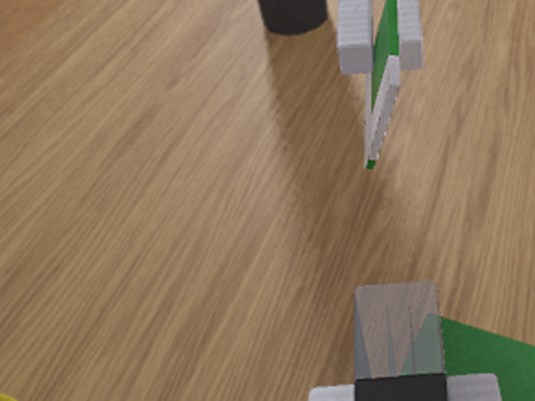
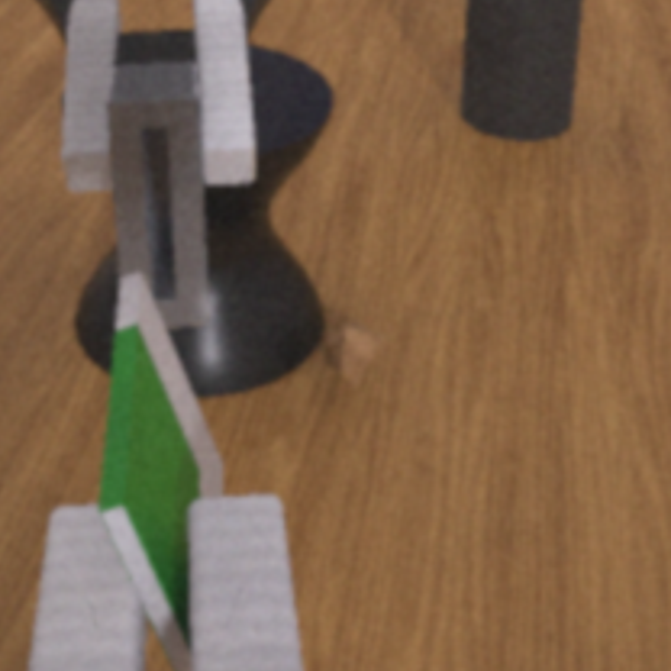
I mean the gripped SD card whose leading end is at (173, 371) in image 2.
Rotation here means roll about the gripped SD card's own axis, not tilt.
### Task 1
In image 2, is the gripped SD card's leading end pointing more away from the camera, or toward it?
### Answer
Away
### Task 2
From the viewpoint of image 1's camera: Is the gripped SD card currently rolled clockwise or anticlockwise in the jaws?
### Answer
Clockwise
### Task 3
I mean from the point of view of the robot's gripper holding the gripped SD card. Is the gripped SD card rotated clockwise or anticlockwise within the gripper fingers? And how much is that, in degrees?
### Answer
Anticlockwise, 17 deg
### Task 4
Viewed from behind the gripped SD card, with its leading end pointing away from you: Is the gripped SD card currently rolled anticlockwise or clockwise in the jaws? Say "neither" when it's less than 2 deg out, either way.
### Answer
Anticlockwise
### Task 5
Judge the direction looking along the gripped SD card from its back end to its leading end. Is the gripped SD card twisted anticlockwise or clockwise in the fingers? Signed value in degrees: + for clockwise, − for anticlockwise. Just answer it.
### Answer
-17
